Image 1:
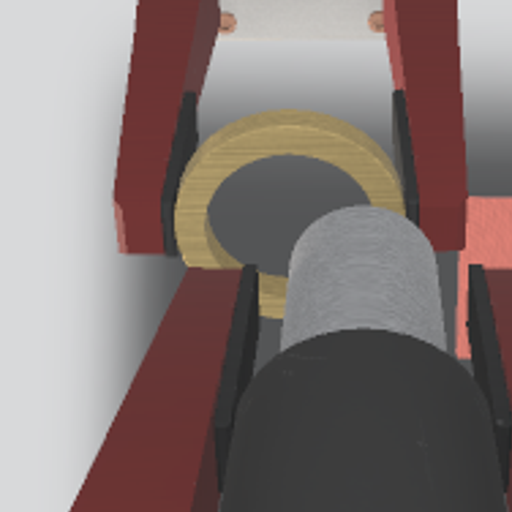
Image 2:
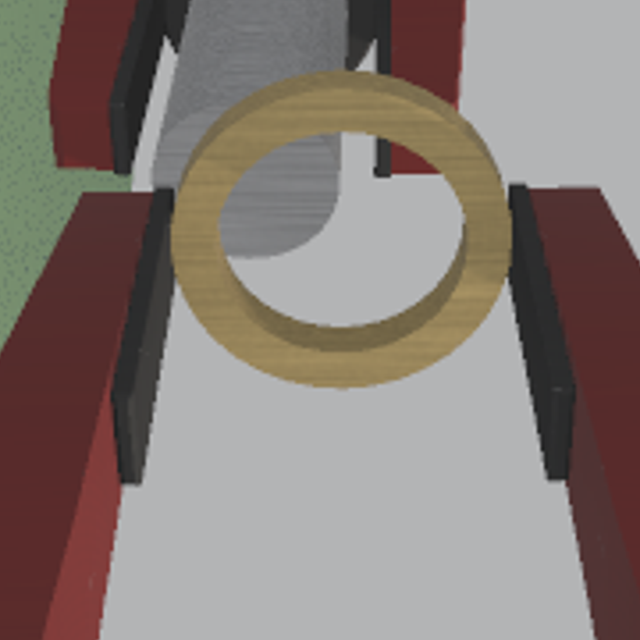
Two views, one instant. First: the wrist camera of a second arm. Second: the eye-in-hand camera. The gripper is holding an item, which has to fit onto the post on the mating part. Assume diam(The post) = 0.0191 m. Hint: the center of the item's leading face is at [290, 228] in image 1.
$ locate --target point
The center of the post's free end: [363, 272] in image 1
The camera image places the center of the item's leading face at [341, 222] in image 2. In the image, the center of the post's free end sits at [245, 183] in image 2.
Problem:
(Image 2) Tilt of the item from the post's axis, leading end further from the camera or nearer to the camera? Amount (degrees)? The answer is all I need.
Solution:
Further, 8°
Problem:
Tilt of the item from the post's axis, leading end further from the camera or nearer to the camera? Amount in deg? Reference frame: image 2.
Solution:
Further, 8°
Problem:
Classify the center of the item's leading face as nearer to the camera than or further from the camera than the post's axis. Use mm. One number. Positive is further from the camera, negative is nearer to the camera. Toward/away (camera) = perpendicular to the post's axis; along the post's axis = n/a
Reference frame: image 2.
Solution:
-2.9
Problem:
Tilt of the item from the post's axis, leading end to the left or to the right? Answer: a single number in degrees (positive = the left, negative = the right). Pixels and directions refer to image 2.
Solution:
2
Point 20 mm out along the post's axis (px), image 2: [228, 307]
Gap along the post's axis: 9.2 mm
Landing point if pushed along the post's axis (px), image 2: [343, 168]
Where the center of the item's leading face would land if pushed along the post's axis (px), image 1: [286, 259]
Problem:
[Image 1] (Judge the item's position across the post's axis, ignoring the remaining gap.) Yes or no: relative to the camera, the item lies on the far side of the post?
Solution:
No
